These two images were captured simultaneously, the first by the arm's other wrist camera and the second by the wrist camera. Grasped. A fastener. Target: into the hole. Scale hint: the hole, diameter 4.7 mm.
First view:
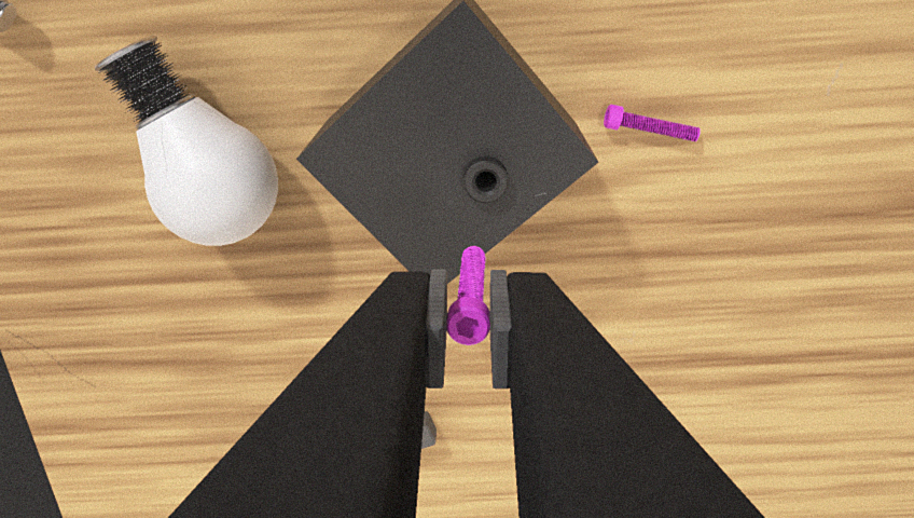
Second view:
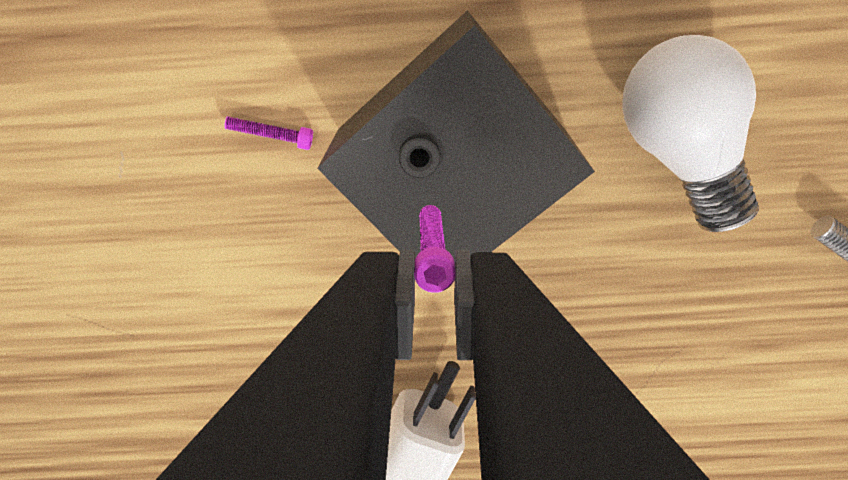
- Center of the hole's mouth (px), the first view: (486, 182)
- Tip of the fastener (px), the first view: (473, 256)
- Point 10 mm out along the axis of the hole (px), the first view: (487, 197)
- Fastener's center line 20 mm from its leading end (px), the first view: (469, 311)
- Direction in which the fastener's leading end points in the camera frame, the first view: [0.06, -0.41, 0.91]
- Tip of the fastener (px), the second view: (430, 214)
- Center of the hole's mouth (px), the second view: (419, 158)
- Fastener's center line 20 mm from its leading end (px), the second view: (434, 261)
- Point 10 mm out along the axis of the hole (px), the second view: (418, 172)
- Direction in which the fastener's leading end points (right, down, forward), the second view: [-0.02, -0.40, 0.91]
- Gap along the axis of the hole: 38 mm
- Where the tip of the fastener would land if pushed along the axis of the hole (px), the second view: (431, 154)
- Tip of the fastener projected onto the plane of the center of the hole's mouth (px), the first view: (473, 187)
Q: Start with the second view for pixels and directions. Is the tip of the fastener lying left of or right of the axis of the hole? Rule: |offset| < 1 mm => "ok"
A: Right
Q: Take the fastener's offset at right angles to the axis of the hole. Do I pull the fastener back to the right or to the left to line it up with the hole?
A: left
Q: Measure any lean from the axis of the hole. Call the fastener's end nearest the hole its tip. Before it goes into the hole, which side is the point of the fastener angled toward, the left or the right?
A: It's angled toward the left.
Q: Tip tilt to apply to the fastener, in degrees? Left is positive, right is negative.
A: -2°
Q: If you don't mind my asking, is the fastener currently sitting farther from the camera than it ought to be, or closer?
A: closer
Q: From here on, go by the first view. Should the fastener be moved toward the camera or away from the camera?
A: toward the camera
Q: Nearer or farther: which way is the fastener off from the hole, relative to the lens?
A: Farther
